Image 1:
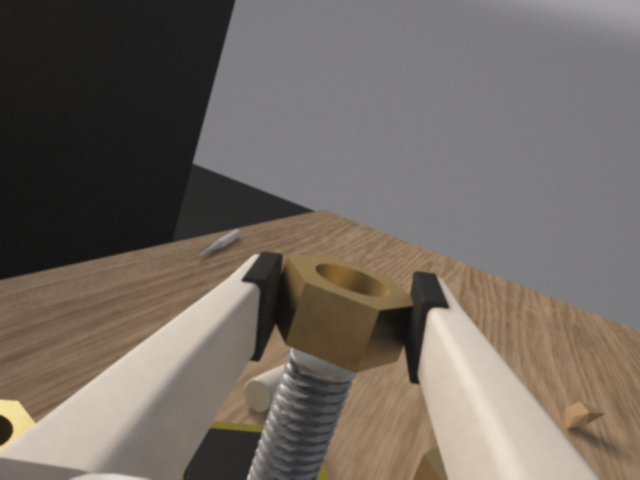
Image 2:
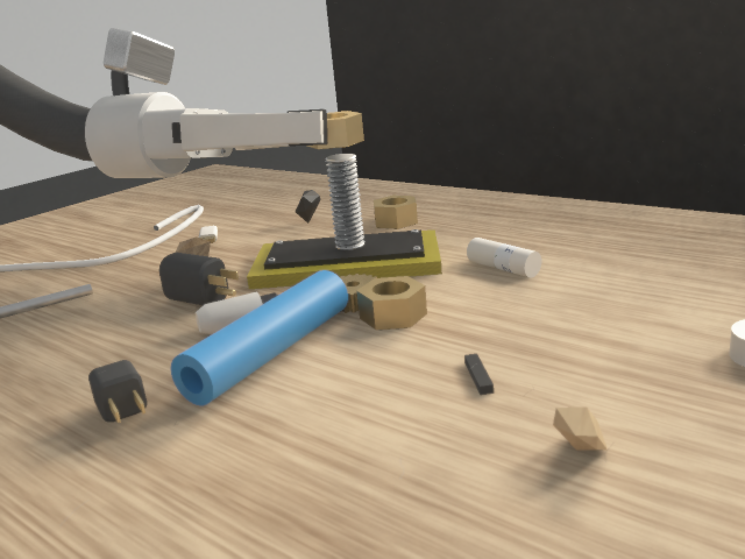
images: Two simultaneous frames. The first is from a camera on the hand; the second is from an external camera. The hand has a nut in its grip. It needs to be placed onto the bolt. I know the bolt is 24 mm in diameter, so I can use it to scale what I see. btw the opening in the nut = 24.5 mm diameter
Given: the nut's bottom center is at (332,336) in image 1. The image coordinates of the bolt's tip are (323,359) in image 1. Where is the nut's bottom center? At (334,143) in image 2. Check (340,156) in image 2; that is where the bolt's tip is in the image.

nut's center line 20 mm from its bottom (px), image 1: (351,280)
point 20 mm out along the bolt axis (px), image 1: (342,305)
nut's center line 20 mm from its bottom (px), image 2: (331,116)
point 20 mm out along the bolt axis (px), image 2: (337,130)
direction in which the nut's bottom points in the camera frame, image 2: [0.09, 0.93, 0.36]
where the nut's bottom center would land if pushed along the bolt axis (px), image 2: (336,156)
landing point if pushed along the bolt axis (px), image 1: (322,364)
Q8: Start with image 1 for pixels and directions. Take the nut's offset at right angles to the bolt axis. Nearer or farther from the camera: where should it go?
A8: farther
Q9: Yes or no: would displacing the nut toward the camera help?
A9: No
